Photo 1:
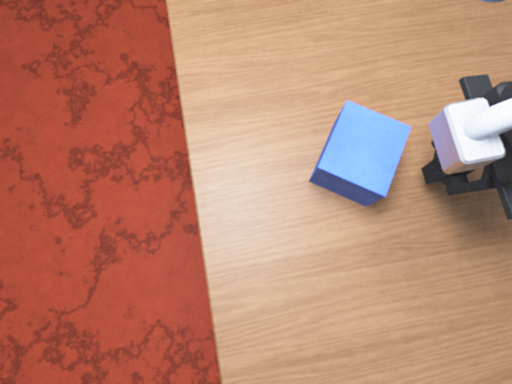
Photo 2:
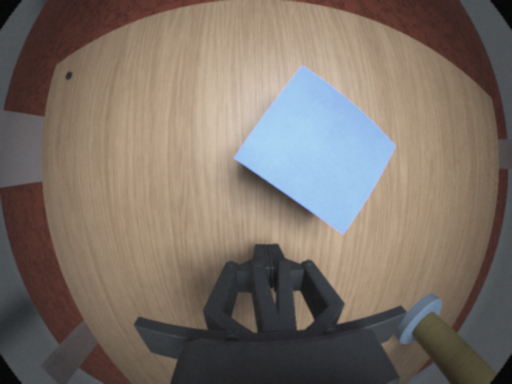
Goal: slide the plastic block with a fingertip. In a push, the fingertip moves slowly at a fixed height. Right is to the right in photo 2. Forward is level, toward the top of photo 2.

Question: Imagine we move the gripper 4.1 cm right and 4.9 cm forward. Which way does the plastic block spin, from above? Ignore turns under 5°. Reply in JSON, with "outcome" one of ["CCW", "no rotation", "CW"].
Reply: {"outcome": "CCW"}

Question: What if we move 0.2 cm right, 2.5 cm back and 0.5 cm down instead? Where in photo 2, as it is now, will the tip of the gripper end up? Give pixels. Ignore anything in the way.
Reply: (268, 277)
